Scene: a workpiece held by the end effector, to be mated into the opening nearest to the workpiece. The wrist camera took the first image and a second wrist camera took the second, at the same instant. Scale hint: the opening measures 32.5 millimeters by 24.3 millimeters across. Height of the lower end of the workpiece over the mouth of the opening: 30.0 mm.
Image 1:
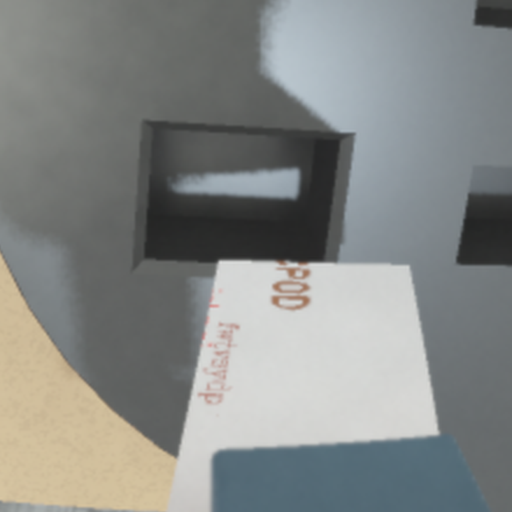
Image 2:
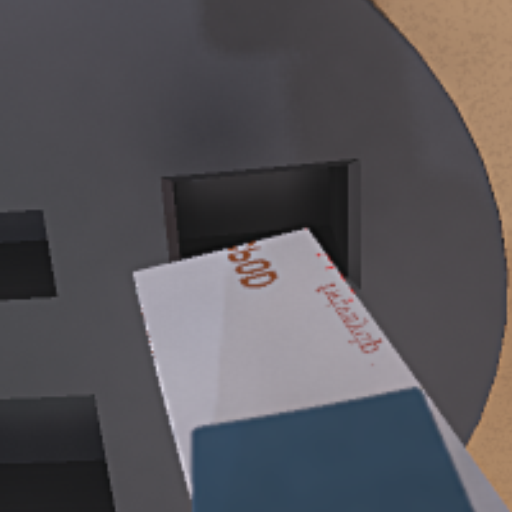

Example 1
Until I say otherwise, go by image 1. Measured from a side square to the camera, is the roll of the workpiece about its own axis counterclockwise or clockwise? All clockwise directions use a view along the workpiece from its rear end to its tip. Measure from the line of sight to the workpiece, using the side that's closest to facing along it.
Clockwise
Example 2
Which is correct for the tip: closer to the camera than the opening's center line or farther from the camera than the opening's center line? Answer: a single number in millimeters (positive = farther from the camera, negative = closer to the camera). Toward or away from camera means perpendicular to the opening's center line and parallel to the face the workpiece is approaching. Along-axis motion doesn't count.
+8
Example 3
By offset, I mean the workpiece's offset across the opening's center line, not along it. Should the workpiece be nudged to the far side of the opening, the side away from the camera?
No
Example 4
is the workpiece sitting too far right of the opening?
yes
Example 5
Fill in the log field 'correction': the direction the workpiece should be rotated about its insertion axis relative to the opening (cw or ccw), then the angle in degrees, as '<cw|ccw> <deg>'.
cw 5
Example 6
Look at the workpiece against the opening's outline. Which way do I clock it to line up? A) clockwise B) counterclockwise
A
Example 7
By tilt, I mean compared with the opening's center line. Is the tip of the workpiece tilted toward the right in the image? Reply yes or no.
yes
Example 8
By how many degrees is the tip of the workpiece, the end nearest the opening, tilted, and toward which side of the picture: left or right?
9° to the right
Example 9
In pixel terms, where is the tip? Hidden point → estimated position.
(311, 318)
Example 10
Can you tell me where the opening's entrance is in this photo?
(242, 205)
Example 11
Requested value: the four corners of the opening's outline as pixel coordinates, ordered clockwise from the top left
(152, 132), (342, 143), (325, 272), (143, 264)
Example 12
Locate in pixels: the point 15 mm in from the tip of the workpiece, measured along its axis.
(310, 375)
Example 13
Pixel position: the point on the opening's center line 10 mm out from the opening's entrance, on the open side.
(247, 227)
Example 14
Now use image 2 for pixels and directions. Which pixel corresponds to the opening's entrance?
(264, 236)
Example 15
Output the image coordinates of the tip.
(230, 302)
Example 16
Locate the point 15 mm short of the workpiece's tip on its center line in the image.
(253, 352)
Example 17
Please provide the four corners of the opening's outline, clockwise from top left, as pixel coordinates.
(172, 186), (349, 169), (350, 282), (183, 298)
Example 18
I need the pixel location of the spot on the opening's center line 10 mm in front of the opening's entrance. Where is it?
(270, 263)
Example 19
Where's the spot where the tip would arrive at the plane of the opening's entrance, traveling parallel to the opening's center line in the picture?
(219, 213)
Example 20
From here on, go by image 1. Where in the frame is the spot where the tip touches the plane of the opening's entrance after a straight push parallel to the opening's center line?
(284, 238)
